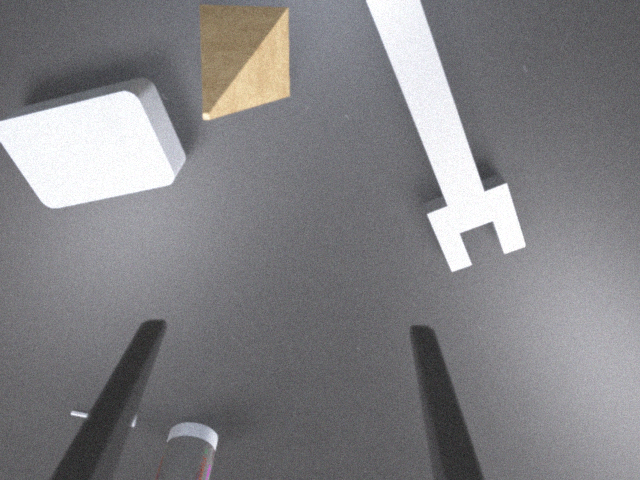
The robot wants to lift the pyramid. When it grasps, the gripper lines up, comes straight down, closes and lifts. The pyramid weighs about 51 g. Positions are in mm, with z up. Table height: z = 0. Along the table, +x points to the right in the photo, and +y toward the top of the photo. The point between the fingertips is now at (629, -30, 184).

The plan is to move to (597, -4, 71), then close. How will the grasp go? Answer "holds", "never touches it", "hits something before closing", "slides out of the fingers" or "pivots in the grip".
holds

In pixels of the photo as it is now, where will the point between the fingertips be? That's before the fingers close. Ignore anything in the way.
(233, 100)

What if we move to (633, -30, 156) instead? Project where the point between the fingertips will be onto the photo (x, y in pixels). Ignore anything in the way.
(305, 264)

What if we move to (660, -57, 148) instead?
(378, 305)
